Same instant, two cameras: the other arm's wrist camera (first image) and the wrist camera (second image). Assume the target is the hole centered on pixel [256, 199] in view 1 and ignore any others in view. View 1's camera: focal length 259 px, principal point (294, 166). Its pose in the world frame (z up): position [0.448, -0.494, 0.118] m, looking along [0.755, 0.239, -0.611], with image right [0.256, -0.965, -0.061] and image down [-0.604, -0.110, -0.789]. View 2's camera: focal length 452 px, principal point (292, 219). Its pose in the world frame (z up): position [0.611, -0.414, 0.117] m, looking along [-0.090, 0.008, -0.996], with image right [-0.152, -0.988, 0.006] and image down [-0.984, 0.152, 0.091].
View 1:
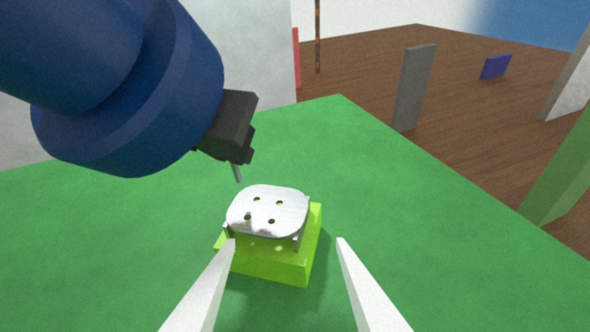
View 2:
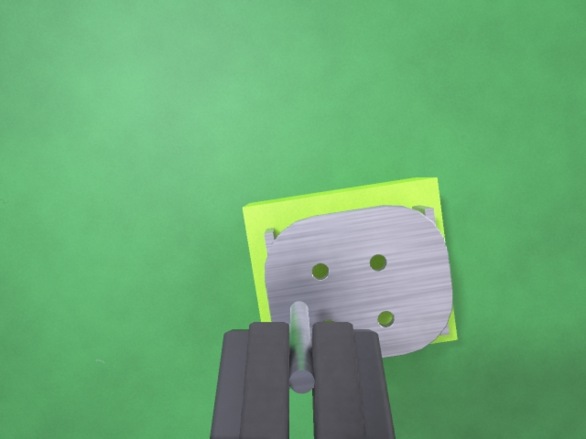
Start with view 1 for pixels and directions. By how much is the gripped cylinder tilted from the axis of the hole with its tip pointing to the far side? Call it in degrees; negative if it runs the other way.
3

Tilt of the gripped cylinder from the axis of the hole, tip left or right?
Right

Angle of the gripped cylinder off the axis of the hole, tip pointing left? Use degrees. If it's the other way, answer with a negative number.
-3
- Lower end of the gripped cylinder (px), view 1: (239, 180)
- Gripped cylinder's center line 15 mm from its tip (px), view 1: (234, 165)
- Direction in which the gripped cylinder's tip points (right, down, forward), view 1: [0.10, 0.74, 0.66]
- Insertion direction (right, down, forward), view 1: [0.06, 0.79, 0.61]
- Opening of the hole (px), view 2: (320, 271)
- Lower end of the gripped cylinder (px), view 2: (299, 309)
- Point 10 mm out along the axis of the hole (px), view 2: (322, 278)
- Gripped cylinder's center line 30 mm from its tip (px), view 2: (301, 361)
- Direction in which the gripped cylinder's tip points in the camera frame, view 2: [0.00, -0.17, 0.99]
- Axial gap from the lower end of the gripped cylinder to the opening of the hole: 22 mm
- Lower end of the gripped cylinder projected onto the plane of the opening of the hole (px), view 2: (297, 290)
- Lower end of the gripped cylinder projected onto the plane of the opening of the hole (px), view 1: (244, 202)
